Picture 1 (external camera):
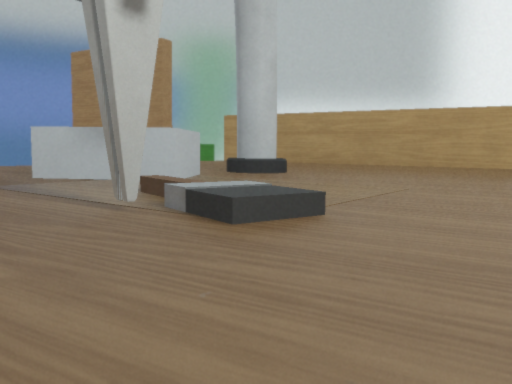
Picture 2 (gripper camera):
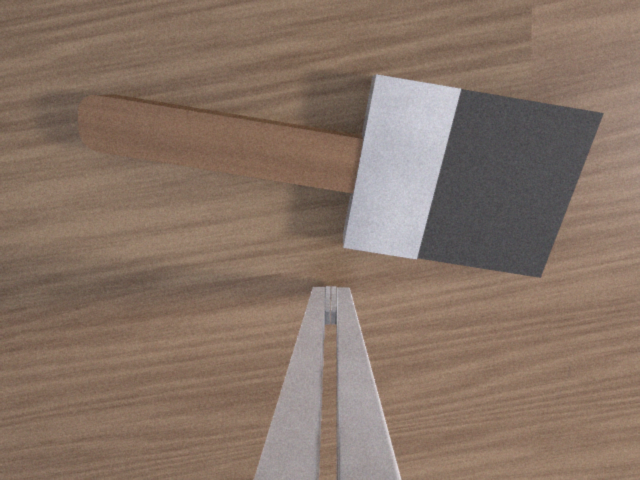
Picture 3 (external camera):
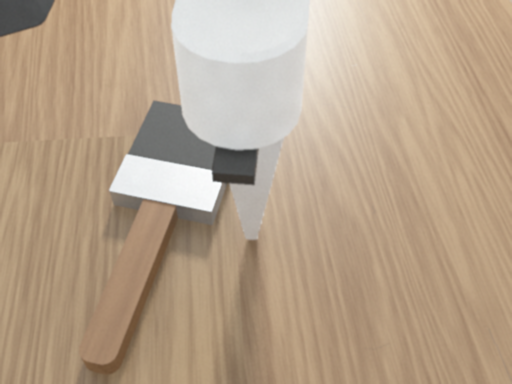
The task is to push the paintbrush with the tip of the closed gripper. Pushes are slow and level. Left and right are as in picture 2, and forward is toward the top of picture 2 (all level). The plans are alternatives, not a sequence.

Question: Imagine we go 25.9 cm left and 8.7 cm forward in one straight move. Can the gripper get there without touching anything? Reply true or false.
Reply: false

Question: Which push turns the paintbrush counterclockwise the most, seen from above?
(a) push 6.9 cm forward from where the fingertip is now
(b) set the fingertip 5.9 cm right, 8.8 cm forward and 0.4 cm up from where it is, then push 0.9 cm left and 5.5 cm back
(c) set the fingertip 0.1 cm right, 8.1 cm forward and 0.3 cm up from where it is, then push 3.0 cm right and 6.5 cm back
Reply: (c)

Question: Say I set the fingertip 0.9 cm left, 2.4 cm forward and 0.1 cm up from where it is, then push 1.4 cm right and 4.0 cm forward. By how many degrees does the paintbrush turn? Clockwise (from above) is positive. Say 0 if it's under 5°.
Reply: 19

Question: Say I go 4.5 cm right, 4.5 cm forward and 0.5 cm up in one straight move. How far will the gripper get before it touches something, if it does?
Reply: About 2.2 cm

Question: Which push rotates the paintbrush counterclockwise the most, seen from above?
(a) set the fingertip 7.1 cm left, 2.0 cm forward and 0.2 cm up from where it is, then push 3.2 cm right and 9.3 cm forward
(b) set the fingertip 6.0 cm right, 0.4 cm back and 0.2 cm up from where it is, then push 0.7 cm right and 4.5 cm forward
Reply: (b)

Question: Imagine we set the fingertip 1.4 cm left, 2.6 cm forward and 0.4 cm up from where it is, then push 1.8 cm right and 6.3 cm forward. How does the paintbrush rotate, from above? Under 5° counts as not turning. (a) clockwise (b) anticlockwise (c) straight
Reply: a
